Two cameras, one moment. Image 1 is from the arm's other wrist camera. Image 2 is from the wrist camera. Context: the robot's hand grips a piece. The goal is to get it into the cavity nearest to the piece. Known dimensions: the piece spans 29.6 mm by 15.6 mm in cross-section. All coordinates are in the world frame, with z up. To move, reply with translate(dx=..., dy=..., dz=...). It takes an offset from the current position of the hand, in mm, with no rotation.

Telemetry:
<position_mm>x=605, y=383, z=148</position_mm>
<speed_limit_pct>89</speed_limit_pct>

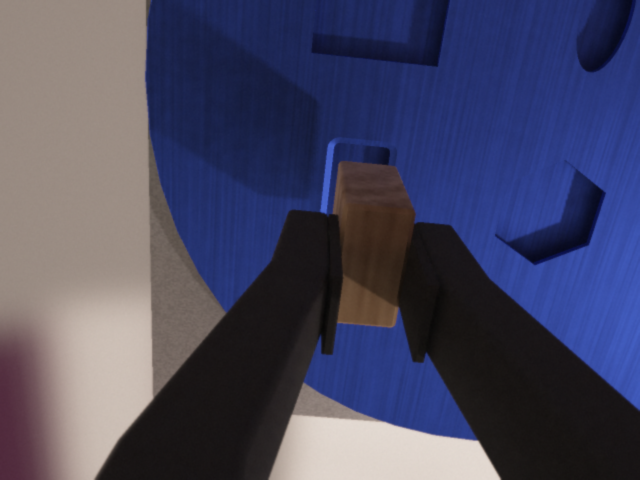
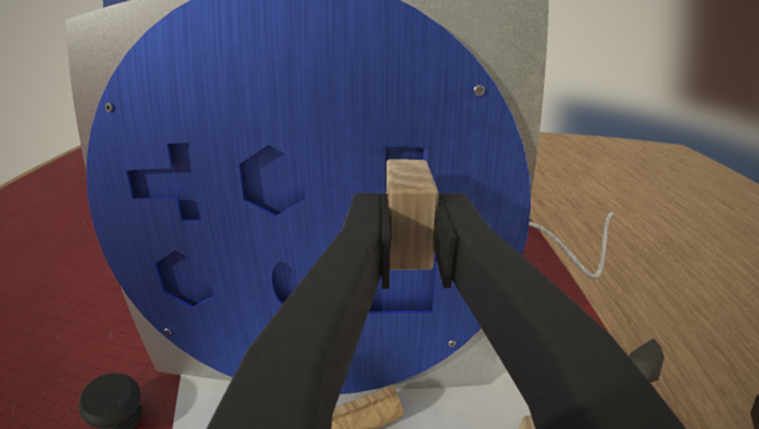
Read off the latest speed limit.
89%
